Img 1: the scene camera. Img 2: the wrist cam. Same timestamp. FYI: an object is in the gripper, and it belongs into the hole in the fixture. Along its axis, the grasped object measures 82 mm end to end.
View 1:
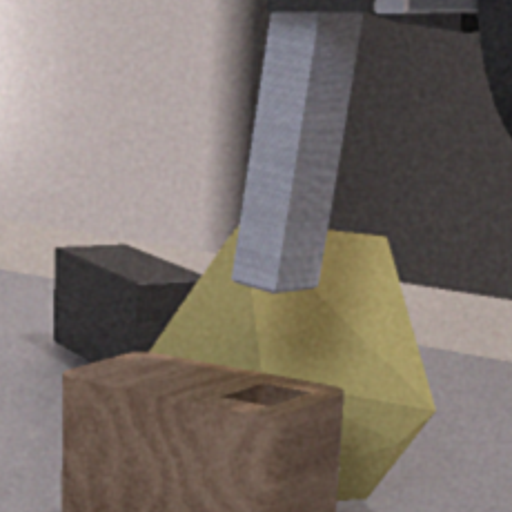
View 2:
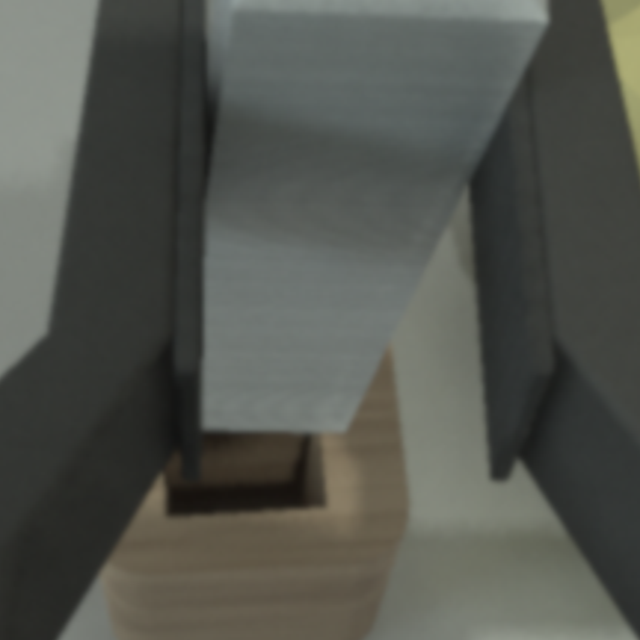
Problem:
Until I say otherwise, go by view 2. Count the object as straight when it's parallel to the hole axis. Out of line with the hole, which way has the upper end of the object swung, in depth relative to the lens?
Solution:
Toward the lens
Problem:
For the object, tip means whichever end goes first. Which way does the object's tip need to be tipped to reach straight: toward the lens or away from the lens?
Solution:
Toward the lens, by 5°.
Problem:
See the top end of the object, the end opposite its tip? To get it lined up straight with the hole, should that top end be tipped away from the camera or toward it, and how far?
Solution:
Away from the camera, 5 degrees.
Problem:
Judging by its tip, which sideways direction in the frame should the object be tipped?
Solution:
Right
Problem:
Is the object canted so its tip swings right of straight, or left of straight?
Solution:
Left
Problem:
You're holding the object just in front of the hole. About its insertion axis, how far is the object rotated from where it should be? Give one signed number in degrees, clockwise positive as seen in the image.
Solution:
+4°
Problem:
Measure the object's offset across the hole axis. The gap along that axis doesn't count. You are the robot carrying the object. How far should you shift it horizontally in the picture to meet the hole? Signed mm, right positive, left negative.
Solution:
-1 mm
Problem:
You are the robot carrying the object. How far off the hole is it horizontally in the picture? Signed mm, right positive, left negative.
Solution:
+1 mm
